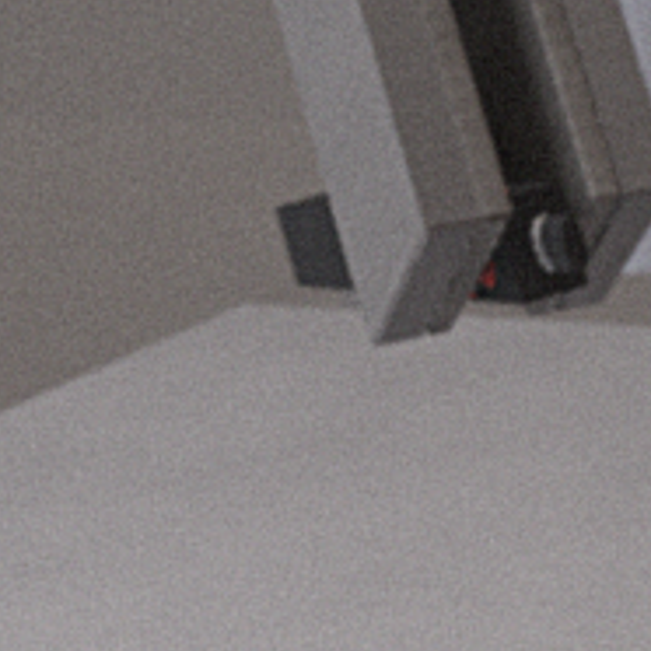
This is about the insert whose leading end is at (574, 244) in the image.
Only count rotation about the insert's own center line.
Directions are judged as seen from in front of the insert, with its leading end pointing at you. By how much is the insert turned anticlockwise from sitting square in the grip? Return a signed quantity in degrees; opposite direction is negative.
6
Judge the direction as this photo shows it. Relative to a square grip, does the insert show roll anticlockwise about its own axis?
yes
